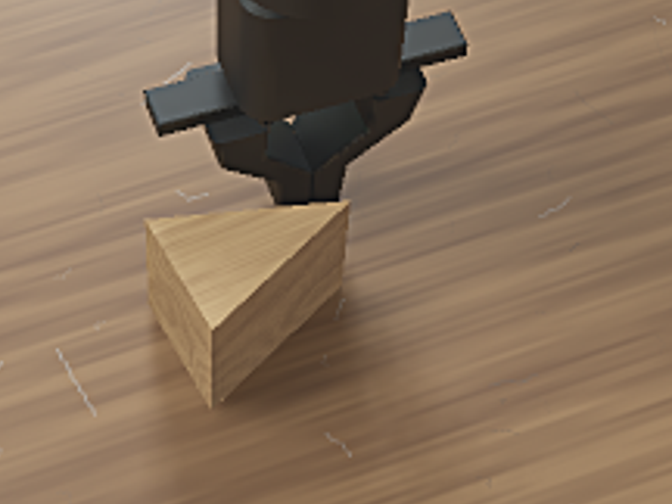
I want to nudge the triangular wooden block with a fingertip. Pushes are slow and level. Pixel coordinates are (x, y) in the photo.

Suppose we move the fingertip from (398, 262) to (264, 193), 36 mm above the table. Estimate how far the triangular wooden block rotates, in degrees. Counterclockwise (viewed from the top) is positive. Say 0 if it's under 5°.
58
